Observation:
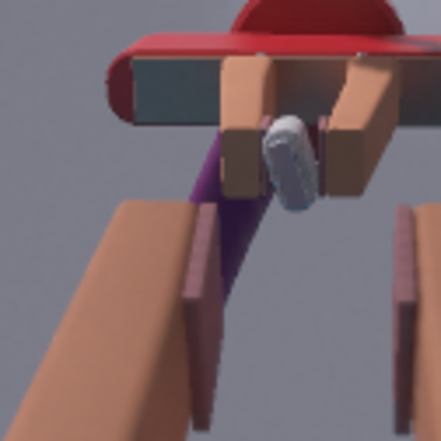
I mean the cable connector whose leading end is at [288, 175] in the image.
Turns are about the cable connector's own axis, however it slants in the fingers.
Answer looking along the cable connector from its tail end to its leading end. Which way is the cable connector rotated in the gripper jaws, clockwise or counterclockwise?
clockwise

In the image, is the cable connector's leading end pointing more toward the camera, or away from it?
toward

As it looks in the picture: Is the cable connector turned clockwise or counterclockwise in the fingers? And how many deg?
counterclockwise, 18 degrees

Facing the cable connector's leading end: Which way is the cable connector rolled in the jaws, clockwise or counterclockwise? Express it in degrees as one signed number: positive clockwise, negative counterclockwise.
-18
